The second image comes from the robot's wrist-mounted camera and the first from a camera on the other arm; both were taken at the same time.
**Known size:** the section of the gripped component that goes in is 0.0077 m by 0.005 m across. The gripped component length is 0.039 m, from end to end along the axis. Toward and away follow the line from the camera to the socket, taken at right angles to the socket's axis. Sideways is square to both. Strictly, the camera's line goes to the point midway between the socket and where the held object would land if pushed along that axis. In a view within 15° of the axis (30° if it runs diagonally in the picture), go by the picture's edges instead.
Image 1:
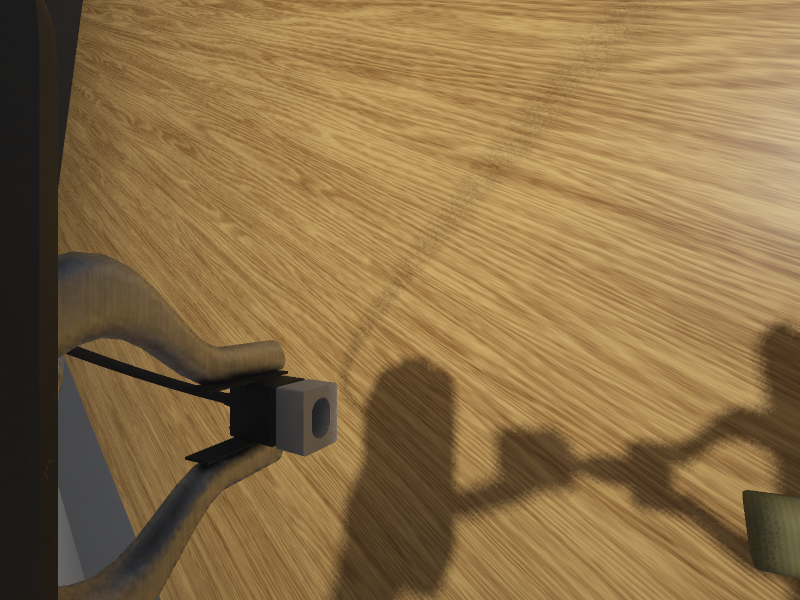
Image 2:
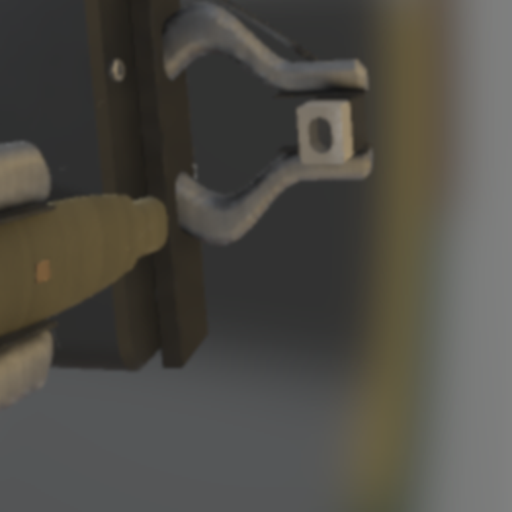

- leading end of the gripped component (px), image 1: (748, 528)
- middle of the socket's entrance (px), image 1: (321, 417)
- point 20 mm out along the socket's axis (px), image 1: (405, 435)
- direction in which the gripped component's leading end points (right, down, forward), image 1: [-0.81, 0.10, 0.57]
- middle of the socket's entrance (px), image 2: (320, 135)
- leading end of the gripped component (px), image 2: (152, 223)
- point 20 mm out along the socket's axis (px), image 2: (291, 154)
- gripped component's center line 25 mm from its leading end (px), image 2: (33, 264)
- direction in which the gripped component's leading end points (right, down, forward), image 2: [0.41, -0.01, 0.91]
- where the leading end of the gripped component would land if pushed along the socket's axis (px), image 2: (295, 136)
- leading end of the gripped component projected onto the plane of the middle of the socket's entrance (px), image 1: (299, 426)
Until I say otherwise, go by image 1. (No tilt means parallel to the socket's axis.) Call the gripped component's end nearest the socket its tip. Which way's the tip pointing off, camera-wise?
Away from the camera.
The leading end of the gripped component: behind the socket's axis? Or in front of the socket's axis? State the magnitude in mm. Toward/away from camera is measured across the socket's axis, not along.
in front, 5.4 mm
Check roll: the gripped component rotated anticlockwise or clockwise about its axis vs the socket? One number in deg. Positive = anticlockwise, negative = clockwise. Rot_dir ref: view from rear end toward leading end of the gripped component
-1
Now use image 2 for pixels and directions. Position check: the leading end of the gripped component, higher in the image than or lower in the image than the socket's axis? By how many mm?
lower, 0.6 mm
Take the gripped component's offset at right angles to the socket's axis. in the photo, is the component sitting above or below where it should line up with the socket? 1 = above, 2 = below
2
